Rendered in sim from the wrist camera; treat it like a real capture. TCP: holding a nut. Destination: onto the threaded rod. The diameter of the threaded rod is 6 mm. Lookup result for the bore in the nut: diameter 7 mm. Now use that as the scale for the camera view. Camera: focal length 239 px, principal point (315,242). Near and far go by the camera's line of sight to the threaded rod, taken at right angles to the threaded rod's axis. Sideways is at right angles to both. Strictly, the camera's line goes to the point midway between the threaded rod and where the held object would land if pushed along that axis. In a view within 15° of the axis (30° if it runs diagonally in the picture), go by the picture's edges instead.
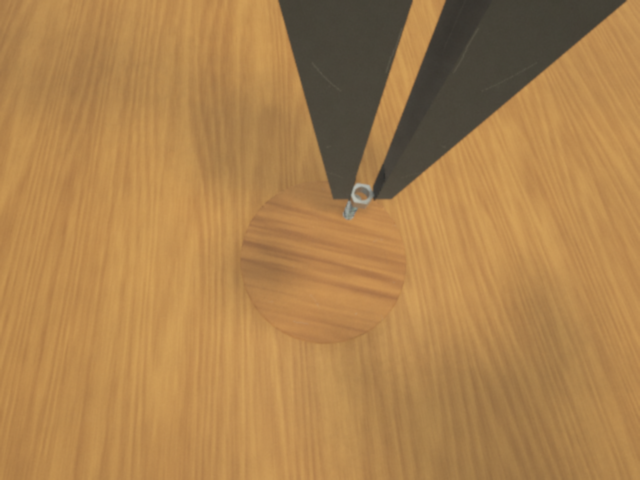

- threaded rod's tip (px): (355,199)
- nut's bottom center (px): (359,199)
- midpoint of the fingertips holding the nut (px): (361,194)
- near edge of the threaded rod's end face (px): (352,204)
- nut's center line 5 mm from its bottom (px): (361,193)
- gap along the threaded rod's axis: 0.4 mm
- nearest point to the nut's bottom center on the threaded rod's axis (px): (355,199)
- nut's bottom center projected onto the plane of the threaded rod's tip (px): (359,199)
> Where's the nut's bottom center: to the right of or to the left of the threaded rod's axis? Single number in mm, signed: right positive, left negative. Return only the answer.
1.8
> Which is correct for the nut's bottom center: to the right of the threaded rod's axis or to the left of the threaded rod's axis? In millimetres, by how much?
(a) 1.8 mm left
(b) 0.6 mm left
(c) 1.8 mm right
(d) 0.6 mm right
c
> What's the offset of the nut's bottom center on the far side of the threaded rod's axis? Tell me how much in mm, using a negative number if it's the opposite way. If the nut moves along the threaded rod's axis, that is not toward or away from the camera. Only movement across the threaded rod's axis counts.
1.0
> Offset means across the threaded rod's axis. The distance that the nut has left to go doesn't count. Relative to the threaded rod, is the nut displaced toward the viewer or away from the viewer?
Away from the viewer
